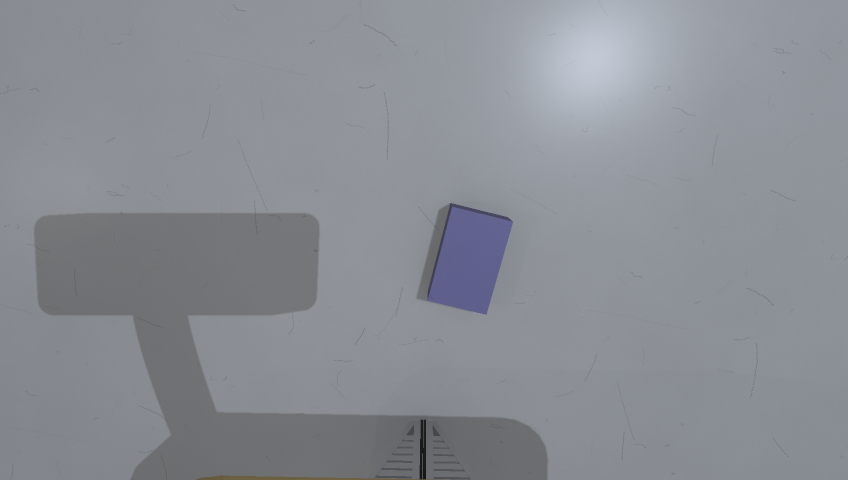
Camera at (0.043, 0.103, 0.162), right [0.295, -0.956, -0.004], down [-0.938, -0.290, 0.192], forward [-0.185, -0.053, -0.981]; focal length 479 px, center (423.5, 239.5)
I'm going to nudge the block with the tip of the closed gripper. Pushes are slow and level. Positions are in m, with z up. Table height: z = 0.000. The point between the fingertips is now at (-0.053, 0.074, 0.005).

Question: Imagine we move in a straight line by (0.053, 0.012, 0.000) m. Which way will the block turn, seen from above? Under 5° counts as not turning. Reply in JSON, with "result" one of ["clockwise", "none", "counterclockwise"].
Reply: {"result": "clockwise"}

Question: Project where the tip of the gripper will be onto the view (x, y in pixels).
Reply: (436, 284)

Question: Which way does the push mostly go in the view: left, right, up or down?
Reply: up

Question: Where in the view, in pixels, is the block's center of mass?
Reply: (468, 258)

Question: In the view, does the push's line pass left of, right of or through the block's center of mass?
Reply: Left of it

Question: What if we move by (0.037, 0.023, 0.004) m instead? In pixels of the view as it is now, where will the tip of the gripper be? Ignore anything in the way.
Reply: (389, 321)

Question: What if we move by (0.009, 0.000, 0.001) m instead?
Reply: (430, 407)

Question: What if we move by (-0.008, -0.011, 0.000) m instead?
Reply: (444, 454)
